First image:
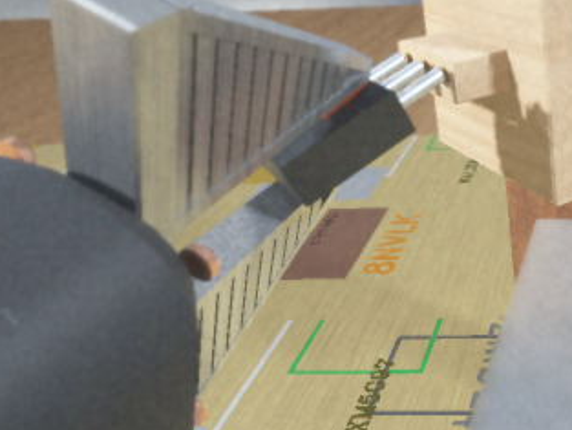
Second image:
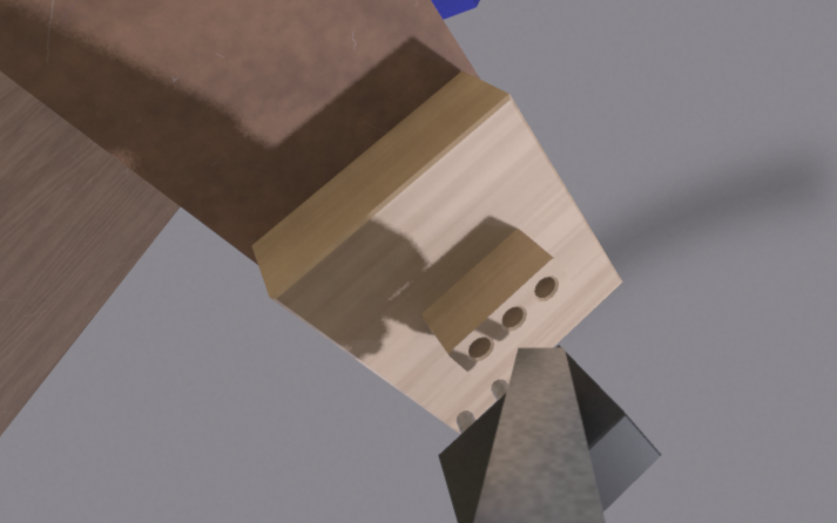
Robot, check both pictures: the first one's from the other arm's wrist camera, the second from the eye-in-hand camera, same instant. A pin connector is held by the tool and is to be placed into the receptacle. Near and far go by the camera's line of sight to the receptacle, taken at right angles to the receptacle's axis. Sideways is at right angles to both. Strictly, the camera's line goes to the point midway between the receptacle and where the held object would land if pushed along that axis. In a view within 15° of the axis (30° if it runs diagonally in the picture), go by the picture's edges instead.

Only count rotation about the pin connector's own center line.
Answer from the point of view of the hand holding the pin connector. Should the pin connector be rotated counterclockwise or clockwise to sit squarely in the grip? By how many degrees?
Clockwise, 29°

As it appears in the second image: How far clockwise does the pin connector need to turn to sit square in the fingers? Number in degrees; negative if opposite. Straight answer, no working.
29

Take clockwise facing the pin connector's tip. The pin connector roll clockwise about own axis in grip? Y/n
Yes

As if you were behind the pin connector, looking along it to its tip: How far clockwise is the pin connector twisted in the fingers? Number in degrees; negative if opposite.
-29
